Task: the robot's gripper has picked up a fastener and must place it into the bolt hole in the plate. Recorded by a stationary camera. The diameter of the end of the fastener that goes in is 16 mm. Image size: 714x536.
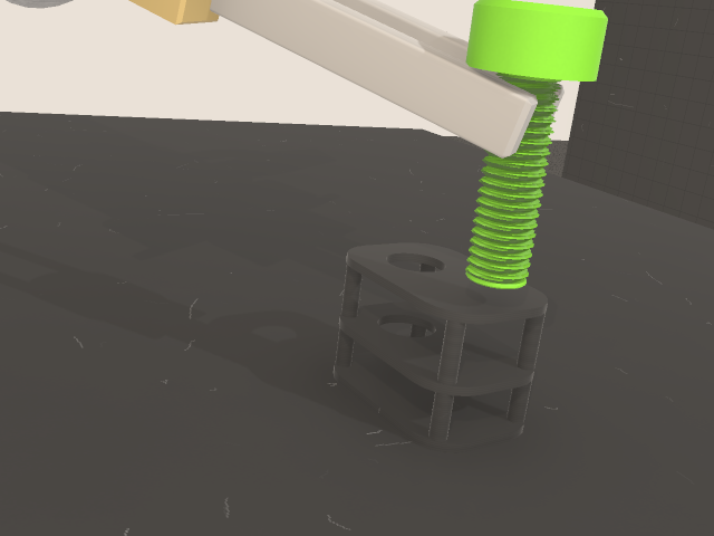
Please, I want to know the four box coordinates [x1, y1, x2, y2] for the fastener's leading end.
[467, 269, 524, 289]
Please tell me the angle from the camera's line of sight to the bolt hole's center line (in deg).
73
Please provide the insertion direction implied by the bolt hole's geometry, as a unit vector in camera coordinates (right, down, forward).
[-0.11, 0.95, 0.30]
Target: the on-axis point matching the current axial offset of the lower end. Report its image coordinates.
(419, 238)
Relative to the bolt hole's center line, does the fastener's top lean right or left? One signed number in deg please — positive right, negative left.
0
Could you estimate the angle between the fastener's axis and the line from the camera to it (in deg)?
72
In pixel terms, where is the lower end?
(495, 279)
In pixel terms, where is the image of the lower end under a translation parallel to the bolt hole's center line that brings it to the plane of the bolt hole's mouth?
(491, 305)
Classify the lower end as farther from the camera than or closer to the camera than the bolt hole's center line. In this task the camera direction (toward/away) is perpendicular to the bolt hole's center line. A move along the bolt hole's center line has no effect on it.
Closer
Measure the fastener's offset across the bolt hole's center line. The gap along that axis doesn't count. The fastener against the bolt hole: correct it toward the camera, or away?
away
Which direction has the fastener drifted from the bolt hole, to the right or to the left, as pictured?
It has drifted to the right.
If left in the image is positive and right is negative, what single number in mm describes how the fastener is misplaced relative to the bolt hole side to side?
-22 mm
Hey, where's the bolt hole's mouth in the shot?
(415, 262)
